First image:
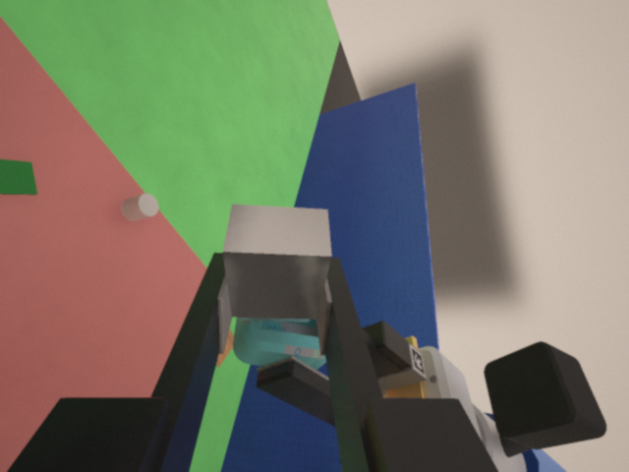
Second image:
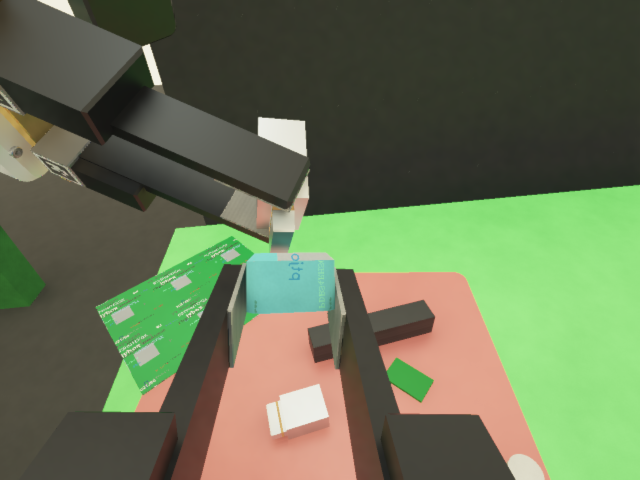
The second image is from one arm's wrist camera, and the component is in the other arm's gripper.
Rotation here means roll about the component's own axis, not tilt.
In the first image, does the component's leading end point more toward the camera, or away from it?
away
